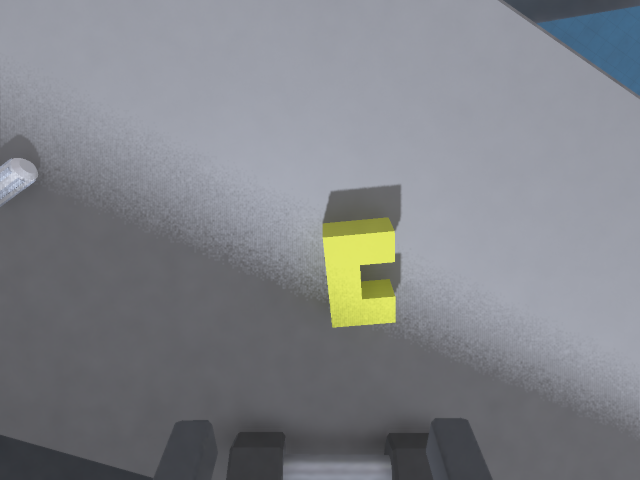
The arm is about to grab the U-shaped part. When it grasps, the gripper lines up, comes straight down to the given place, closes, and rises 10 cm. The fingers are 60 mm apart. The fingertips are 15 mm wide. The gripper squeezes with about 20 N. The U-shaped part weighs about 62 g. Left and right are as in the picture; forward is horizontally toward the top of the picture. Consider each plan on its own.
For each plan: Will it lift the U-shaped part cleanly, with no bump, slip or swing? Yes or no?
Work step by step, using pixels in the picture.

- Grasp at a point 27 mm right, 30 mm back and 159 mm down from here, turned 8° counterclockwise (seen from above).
Open fingertips: [315, 261] and [399, 251]
Their height above the table: 13 mm
Way in: clear.
The fingers overlap it by 10 mm from their tips.
Width at the pads: 47 mm
Once gripped, the pads press on it head-on.
Weight: about 62 g
Center of mass: [355, 274], 16 mm horizontally from the middle of where it's gripped
The pads can hold that.
Answer: Yes

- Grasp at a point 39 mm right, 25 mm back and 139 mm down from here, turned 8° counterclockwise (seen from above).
Open fingertips: [333, 269] and [425, 258]
Their height above the table: 33 mm
Way in: clear.
Between the pads: nothing. They close 9 mm short of it.
Answer: No

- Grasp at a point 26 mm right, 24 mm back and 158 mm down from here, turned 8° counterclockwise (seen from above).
Open fingertips: [314, 254] and [399, 243]
Their height above the table: 14 mm
Way in: clear.
The fingers overlap it by 10 mm from their tips.
Width at the pads: 47 mm
Once gripped, the pads press on it head-on.
Weight: about 62 g
Center of mass: [355, 274], 22 mm horizontally from the middle of where it's gripped
The pads can hold that.
Answer: Yes
